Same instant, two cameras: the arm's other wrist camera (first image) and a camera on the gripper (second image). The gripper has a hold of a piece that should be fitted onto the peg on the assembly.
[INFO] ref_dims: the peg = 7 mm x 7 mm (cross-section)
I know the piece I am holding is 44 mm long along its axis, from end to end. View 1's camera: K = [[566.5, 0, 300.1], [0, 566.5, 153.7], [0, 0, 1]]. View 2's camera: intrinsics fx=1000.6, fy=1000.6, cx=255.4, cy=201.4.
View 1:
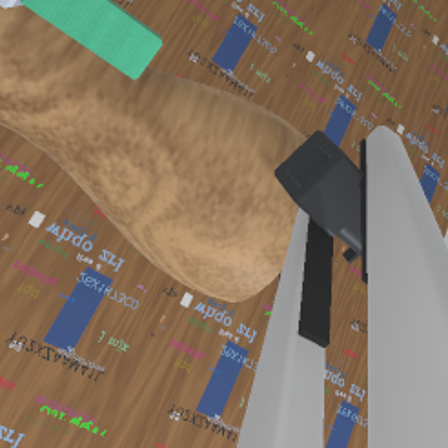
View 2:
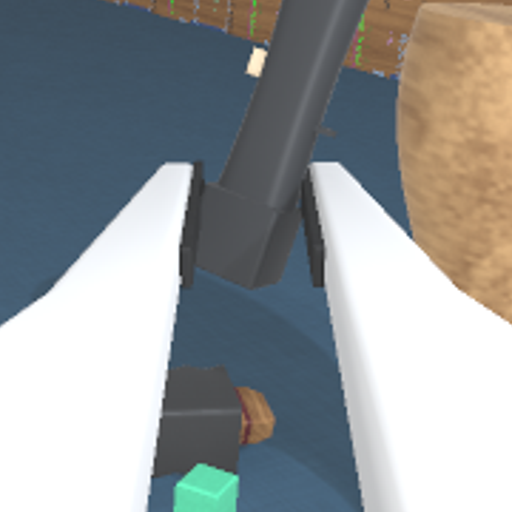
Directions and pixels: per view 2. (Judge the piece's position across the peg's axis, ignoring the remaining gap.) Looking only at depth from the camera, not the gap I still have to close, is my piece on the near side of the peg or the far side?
It's on the far side.
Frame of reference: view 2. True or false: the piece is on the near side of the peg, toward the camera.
False
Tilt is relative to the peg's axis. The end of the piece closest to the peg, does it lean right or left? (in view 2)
It leans left.
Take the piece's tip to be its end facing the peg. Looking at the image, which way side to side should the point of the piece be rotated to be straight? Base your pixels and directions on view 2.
Right
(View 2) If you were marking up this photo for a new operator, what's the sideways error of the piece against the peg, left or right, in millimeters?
Right, 1 mm
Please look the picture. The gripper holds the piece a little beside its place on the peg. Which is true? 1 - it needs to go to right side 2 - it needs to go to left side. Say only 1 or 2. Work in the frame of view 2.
2
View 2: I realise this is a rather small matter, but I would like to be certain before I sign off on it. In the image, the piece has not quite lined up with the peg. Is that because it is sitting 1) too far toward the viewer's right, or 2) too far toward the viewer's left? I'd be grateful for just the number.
1
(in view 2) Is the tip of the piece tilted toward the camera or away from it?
toward
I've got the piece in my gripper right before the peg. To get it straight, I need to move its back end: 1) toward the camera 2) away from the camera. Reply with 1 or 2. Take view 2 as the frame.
1
